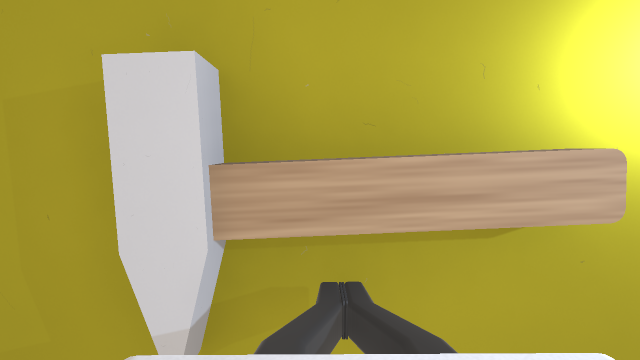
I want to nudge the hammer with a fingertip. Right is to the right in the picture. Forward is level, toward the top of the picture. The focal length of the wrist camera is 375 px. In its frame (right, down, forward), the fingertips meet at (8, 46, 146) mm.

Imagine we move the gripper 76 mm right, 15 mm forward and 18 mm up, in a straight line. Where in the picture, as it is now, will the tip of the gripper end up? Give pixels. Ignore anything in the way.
(567, 275)

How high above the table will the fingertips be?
31 mm

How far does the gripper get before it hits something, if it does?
All the way
